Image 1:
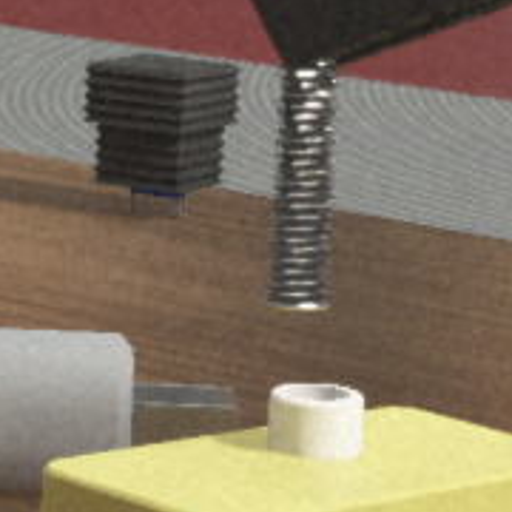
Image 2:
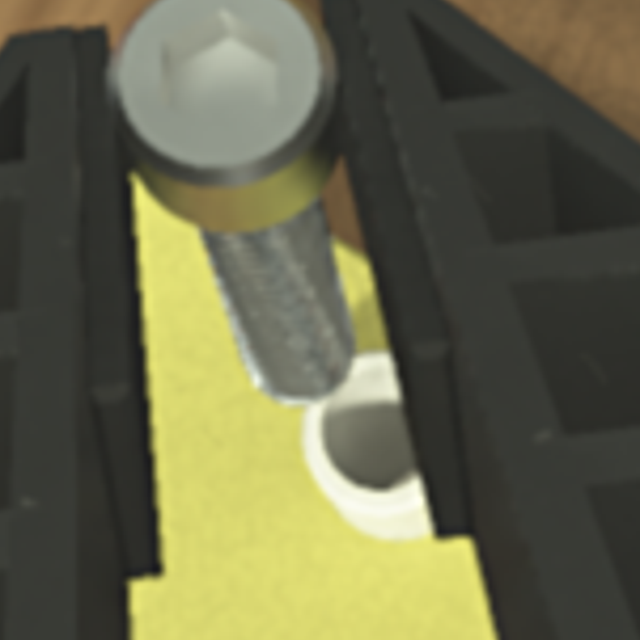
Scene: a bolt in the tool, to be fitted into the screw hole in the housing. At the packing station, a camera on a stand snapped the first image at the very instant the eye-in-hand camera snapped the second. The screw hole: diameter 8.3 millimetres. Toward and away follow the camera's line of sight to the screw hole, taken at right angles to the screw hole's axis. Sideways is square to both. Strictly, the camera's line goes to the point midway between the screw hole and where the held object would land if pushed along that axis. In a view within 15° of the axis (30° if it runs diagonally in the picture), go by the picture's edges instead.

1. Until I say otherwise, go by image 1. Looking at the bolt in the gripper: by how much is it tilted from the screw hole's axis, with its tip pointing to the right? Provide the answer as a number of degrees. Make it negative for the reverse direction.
0.0
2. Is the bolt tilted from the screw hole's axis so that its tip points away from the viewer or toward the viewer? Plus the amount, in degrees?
6.1° toward
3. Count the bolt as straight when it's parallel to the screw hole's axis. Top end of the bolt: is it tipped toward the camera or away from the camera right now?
away
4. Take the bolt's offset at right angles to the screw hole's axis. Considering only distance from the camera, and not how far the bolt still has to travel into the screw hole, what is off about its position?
It is too close to the camera
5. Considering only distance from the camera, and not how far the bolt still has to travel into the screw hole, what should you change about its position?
Move it farther from the camera
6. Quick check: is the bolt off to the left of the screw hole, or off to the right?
It's off to the left.
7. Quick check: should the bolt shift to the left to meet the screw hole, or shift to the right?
It should shift to the right.
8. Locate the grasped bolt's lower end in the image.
(296, 307)
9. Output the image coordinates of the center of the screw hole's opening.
(316, 392)
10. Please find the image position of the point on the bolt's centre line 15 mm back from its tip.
(303, 179)
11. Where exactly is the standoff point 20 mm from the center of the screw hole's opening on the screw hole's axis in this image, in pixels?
(325, 226)
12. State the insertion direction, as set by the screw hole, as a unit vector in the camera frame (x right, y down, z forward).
[-0.04, 0.98, 0.18]
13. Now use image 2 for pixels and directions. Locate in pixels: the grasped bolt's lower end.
(298, 348)
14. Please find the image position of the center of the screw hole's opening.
(378, 429)
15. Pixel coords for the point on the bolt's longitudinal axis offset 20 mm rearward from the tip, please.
(264, 231)
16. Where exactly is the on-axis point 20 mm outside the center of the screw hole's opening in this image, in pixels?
(321, 333)
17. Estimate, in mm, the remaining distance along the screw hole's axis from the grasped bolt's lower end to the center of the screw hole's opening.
10.7 mm
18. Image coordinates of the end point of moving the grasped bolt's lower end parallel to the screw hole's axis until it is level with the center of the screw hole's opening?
(329, 398)
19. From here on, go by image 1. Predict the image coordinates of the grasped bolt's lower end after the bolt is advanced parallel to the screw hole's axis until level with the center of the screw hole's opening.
(291, 396)
